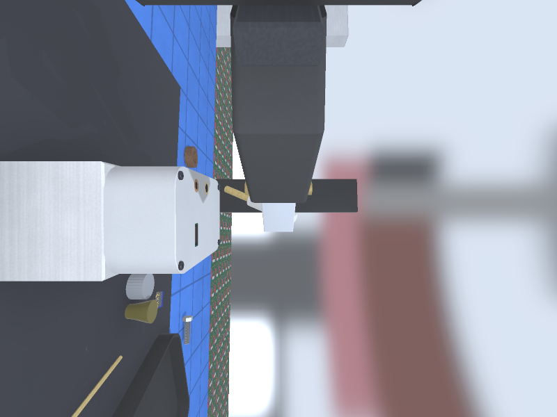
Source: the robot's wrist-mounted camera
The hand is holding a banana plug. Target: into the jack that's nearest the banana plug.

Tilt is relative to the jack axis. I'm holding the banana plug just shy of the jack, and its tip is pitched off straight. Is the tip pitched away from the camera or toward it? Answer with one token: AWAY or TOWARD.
AWAY
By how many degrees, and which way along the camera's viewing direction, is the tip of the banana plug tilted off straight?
22.4° away from the camera
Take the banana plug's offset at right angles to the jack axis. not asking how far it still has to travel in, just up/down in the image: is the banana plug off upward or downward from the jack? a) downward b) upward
a
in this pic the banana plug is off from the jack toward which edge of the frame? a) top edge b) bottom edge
b
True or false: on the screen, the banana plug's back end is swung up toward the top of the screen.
False
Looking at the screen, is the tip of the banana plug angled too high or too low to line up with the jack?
Too high
